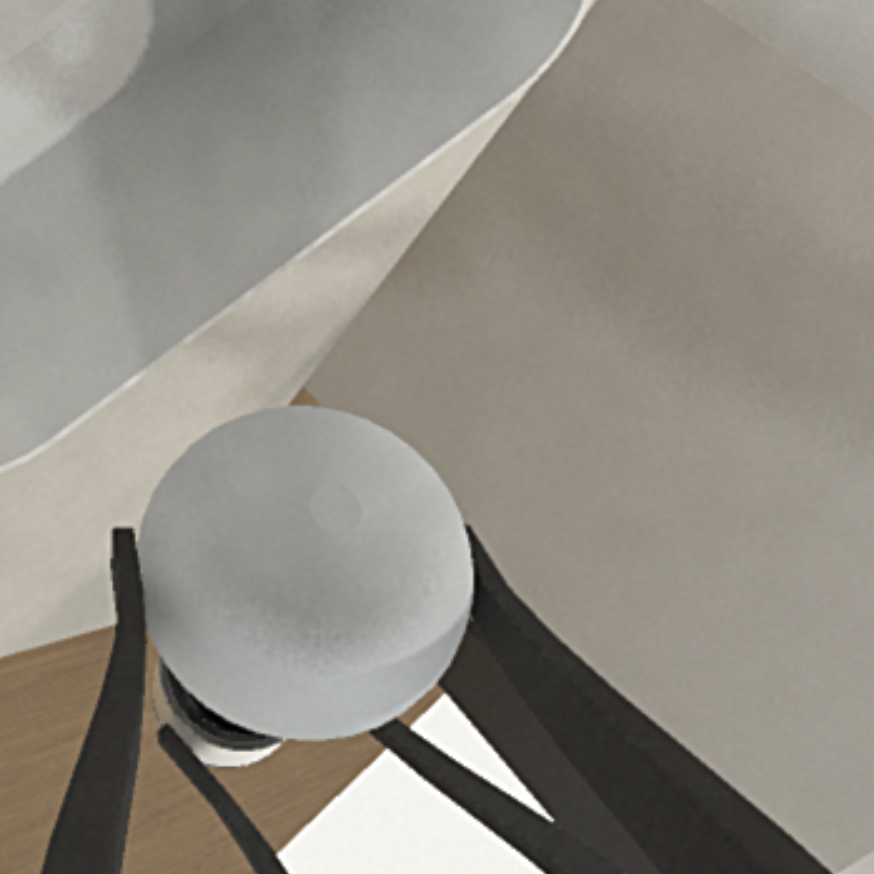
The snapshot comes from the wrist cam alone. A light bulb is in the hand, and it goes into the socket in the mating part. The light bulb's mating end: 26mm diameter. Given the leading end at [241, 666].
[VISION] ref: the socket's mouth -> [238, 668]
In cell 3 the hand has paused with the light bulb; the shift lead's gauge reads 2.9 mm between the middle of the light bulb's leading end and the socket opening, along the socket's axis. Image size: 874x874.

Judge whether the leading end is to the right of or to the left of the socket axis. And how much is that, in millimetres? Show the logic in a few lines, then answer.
Leading end at [241, 666], socket at [238, 668]
Gap along the axis ≈ 2.9 mm
Pushed straight in, it lands at [239, 669]
Its miss has a component of 0.5 px right
Scale that way ≈ 5.31 px/mm
Offset = 0.5 / 5.31 = 0.1 mm
Answer: 0.1 mm right

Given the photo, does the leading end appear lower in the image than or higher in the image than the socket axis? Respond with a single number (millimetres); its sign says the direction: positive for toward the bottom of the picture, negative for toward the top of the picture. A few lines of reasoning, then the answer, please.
Leading end at [241, 666], socket at [238, 668]
Gap along the axis ≈ 2.9 mm
Pushed straight in, it lands at [239, 669]
Its miss has a component of 1.4 px toward the bottom of the picture
Scale that way ≈ 5.37 px/mm
Offset = 1.4 / 5.37 = 0.3 mm
Answer: 0.3

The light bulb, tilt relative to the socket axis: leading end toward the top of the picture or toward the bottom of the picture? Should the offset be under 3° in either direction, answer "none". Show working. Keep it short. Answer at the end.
Leading end at [241, 666]
50 mm back along its center line: [292, 581]
If it were straight, that would be at [278, 606]
The difference has a component of 24.8 px toward the top of the picture
At about 6.61 px/mm, that's 24.8 / 6.61 = 3.8 mm
Its rear end leans asin(3.8 / 50) = 4° that way, so its leading end points toward the bottom of the picture
Answer: Down

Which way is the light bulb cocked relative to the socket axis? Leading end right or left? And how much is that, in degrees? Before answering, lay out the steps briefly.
Leading end at [241, 666]
50 mm back along its center line: [292, 581]
If it were straight, that would be at [278, 606]
The difference has a component of 16.1 px right
At about 6.71 px/mm, that's 16.1 / 6.71 = 2.4 mm
Its rear end leans asin(2.4 / 50) = 3° that way, so its leading end points left
Answer: 3° left

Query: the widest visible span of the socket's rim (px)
147

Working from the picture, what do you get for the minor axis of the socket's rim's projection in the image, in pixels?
138

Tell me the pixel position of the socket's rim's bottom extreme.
[243, 741]

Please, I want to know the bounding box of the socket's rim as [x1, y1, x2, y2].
[168, 598, 310, 741]

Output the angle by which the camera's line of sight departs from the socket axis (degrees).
12

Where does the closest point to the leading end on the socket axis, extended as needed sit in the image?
[240, 665]
